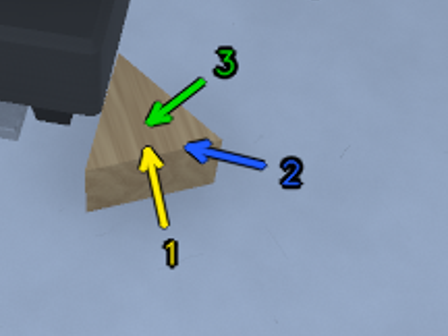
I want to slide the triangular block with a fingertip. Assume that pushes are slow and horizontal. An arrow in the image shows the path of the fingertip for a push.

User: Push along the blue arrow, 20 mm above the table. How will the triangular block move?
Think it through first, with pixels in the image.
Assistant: The push goes from (262, 165) to (189, 147).
In the image, it goes mostly left.
The center of mass is at (140, 142). Projected to the push's height, it's at (140, 135).
The push's line passes through the center of mass.
Pushing left, through the center of mass, slides it with almost no turn.
Answer: It slides along with almost no turn.
